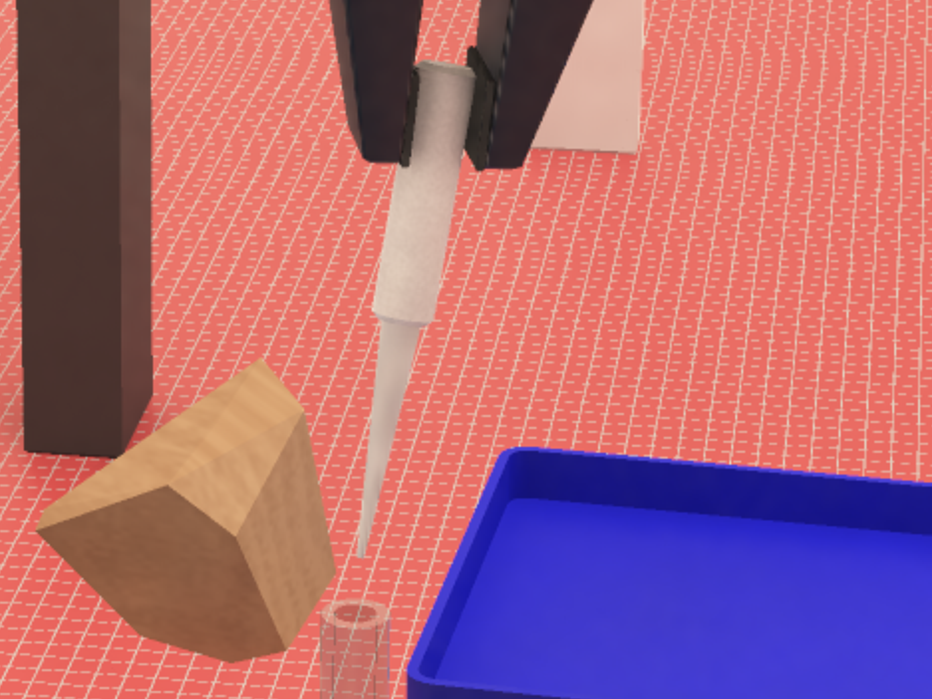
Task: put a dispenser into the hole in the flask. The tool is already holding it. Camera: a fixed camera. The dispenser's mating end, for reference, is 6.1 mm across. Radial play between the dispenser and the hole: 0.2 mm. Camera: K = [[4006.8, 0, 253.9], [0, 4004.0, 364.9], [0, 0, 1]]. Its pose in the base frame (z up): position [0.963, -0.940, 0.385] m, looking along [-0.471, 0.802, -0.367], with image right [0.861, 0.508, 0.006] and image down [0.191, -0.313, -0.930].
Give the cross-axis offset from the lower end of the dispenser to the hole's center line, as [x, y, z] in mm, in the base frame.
[-1.9, 2.2, 0.0]

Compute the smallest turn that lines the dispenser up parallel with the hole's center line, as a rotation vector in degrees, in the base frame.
[15, -2, 0]

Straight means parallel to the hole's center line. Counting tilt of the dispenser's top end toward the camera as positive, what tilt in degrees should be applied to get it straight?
12°

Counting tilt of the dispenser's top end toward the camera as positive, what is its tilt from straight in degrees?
-12°

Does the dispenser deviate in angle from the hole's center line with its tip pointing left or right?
Left

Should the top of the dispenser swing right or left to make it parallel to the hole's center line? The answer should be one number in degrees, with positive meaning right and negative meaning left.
-9

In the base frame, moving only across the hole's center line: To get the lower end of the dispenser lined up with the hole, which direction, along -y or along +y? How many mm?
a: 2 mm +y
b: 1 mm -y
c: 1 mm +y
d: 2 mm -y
a

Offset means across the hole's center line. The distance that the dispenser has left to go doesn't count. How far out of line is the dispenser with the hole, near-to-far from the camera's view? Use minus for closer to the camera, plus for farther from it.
-3 mm

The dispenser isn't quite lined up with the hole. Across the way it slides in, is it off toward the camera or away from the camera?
toward

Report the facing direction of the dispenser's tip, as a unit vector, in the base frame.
[-0.04, -0.25, -0.97]

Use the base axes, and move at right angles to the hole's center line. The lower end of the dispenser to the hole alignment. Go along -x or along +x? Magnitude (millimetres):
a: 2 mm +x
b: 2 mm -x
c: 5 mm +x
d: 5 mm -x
b

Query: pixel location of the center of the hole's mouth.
[355, 613]

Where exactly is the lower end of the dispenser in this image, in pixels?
[360, 557]

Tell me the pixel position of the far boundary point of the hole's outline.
[355, 604]

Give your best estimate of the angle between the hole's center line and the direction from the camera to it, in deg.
65

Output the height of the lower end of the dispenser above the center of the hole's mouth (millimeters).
11

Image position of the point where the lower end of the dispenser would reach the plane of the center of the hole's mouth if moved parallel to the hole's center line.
[359, 621]

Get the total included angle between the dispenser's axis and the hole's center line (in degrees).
15
